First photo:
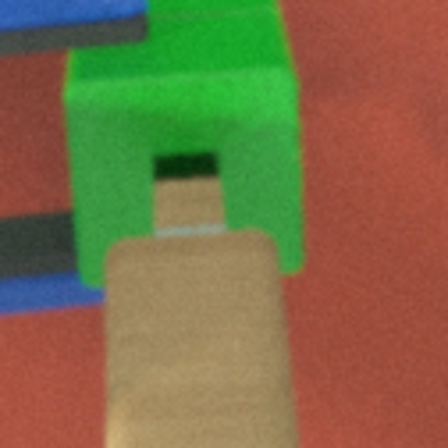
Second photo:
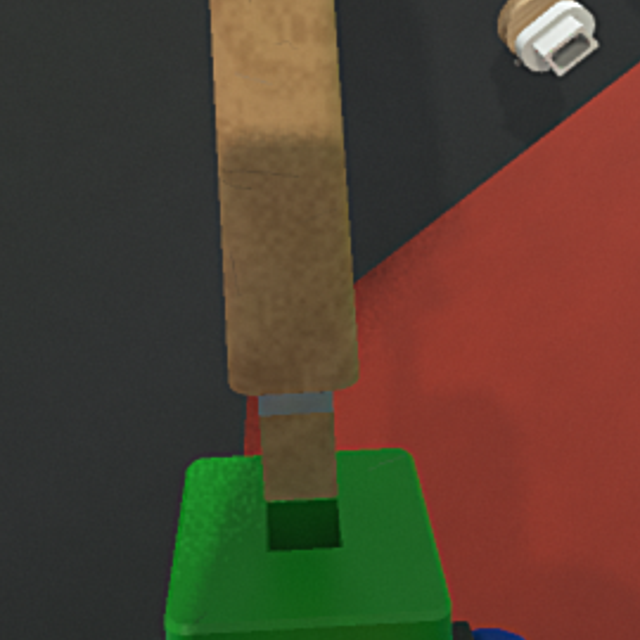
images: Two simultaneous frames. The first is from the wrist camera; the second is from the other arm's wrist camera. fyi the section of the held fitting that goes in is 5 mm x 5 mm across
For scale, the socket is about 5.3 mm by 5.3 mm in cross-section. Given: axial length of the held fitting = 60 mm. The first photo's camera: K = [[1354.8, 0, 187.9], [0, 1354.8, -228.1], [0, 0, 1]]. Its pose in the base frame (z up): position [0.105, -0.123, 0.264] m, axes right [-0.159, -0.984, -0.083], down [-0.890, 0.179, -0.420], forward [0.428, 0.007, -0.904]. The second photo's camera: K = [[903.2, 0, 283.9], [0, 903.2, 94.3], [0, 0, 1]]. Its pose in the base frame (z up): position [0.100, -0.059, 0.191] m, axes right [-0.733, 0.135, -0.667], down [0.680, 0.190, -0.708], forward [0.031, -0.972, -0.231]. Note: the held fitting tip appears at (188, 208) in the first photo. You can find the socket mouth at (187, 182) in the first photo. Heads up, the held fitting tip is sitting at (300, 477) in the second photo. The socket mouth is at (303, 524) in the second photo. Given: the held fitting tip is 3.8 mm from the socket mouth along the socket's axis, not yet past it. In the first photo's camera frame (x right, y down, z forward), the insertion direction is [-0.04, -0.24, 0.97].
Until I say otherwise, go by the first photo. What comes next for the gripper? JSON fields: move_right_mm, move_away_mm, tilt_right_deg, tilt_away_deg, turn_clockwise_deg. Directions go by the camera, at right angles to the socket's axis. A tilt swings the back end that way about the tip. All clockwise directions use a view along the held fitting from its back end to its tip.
{"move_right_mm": 0.0, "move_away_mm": 0.0, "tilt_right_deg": 0, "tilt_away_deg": 0, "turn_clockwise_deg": 0}
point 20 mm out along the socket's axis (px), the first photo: (198, 346)
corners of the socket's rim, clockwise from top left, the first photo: (151, 155), (218, 150), (222, 210), (156, 214)
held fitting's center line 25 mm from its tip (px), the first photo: (202, 440)
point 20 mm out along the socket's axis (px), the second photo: (289, 264)
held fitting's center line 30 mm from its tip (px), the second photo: (275, 64)
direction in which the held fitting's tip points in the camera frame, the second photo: [0.06, 0.98, 0.20]
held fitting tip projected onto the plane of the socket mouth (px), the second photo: (302, 524)
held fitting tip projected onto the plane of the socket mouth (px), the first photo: (187, 182)

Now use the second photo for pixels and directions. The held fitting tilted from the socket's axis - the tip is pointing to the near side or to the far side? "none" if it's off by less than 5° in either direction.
none
